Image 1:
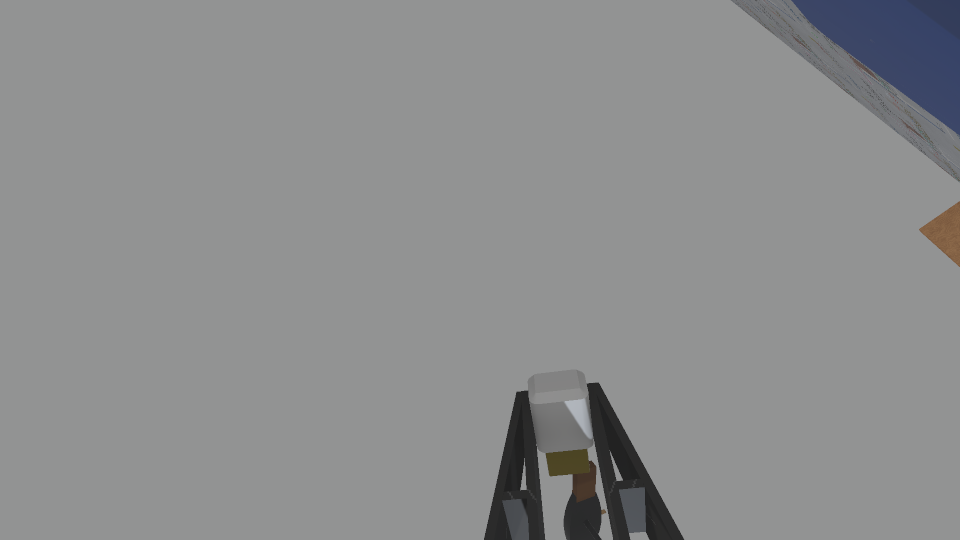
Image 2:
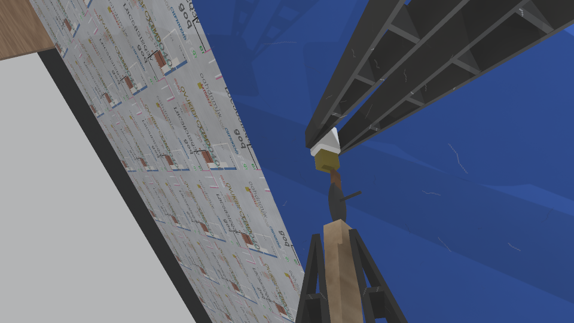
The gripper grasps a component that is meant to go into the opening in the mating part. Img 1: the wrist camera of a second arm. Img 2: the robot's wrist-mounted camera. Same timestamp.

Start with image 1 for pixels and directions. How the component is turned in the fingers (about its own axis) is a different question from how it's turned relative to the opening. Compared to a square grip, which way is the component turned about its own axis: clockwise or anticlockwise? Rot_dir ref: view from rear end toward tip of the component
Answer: Anticlockwise
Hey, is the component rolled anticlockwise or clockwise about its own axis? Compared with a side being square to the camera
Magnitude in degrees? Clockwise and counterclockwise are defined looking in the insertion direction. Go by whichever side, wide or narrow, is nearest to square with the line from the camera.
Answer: Clockwise, 33 degrees
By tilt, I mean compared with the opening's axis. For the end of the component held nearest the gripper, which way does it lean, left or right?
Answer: left
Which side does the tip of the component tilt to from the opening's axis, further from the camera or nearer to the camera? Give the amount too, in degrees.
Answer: Further, 3 degrees
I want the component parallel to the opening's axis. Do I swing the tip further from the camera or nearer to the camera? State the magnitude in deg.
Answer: Nearer, 3 degrees
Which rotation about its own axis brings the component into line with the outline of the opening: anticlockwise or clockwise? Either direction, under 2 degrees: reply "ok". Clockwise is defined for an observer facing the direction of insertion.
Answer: Anticlockwise
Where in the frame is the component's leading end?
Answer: [584, 466]
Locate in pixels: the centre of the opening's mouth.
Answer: [568, 463]
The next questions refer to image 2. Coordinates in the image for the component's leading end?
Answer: [335, 172]
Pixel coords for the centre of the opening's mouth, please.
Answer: [327, 167]
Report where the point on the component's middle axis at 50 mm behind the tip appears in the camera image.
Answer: [342, 283]
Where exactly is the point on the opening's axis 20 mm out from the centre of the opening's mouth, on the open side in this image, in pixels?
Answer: [333, 207]
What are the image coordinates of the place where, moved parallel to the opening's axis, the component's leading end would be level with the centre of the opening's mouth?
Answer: [334, 169]
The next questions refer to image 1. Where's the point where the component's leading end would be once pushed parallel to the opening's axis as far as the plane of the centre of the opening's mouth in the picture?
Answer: [584, 462]
